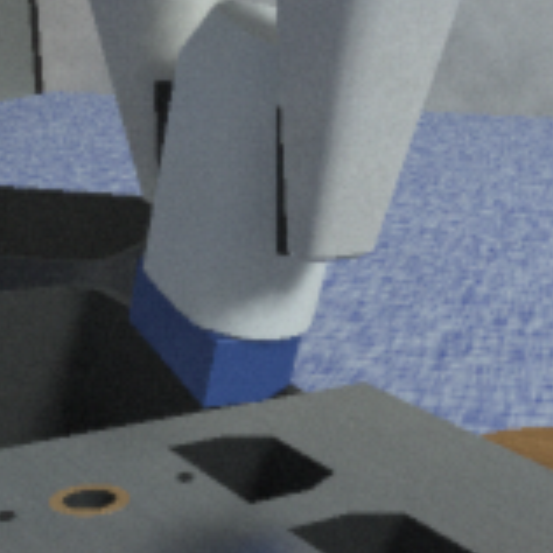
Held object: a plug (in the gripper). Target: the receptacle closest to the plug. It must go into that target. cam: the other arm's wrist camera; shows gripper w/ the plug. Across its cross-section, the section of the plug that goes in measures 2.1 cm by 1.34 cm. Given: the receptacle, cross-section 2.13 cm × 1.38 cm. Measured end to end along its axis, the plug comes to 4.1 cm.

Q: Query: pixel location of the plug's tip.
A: (213, 359)

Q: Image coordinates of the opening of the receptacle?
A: (256, 463)

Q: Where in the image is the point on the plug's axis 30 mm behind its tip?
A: (262, 124)

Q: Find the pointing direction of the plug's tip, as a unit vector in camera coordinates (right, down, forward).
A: [-0.26, 0.82, 0.51]

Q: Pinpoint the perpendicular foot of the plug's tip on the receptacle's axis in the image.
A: (255, 370)

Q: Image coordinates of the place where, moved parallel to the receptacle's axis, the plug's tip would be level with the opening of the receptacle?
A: (215, 450)

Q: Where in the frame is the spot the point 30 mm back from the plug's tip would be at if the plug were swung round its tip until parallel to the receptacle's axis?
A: (208, 106)

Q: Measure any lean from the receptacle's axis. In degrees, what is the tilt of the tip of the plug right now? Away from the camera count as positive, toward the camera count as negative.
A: +11°

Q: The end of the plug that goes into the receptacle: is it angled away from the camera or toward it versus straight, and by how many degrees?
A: Away from the camera, 11°

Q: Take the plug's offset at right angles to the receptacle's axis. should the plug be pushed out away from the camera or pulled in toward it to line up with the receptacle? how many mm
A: pulled in toward the camera, 5 mm

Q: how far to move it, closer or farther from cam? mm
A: closer, 5 mm

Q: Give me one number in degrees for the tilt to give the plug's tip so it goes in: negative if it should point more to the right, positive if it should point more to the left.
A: -11°
